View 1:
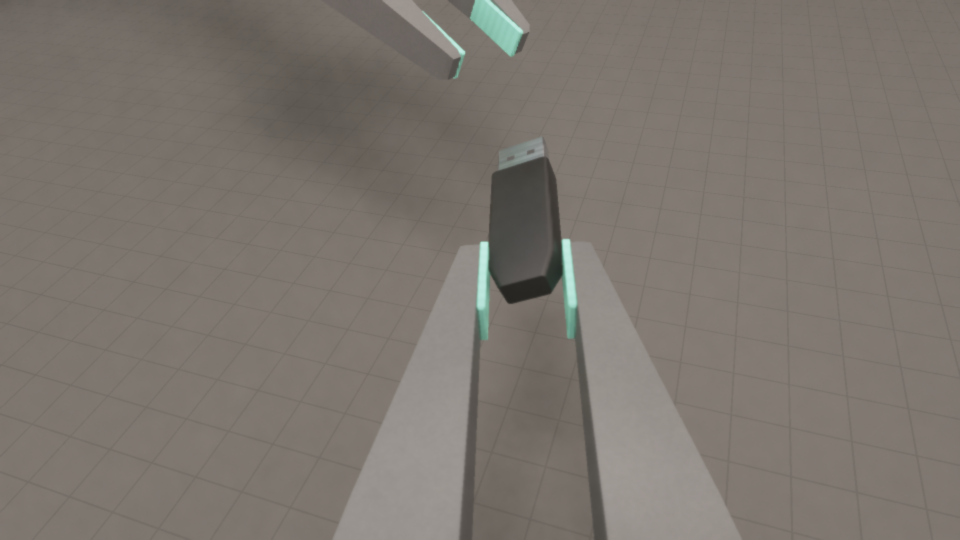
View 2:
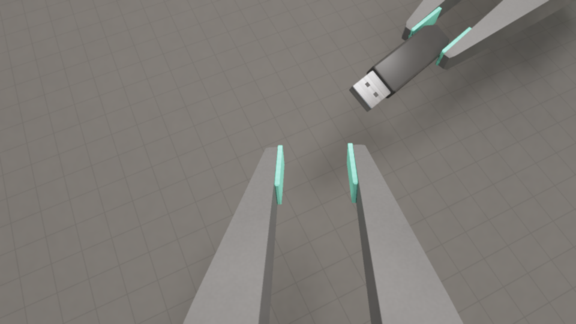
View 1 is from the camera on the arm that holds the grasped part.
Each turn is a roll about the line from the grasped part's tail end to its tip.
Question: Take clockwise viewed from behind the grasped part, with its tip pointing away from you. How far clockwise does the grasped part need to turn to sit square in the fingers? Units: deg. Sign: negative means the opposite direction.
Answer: 18
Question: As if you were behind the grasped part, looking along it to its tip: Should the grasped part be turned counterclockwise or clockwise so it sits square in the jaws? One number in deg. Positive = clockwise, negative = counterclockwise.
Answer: 18
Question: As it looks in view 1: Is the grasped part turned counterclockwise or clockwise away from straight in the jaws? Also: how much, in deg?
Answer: 18 degrees counterclockwise
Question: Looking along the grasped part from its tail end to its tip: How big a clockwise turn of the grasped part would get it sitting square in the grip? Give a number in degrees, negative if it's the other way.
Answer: 18
